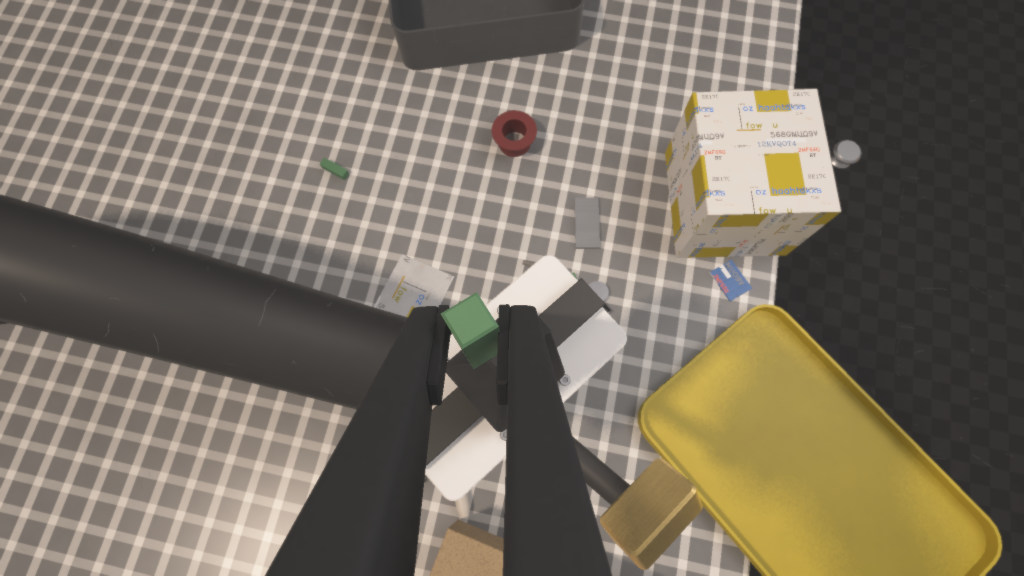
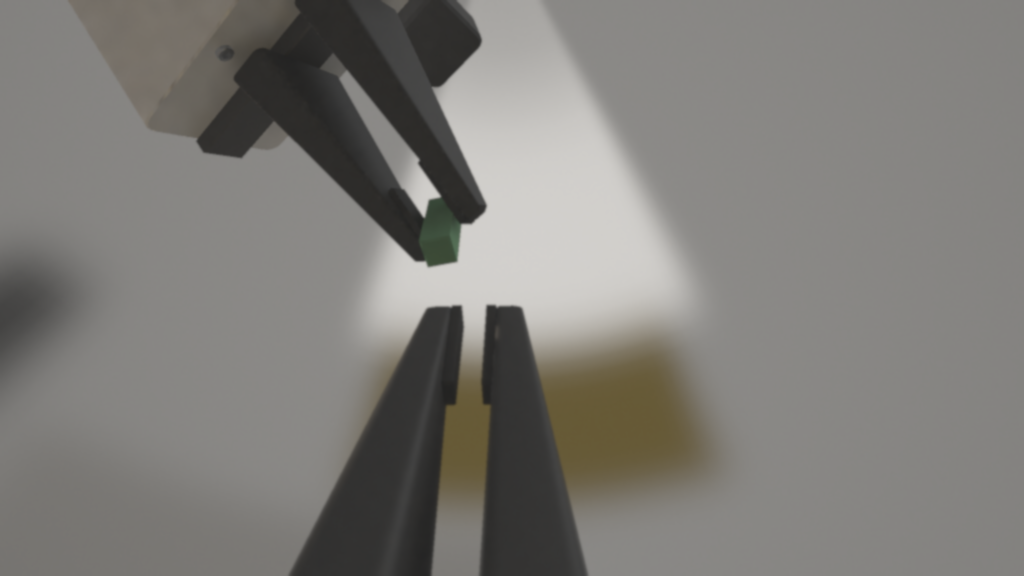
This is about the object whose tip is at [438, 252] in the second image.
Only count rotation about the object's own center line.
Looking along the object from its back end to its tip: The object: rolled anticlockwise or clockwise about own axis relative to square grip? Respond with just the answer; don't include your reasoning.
anticlockwise

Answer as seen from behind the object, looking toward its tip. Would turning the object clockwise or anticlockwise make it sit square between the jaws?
clockwise

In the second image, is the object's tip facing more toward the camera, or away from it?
toward

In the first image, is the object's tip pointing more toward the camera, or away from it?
away
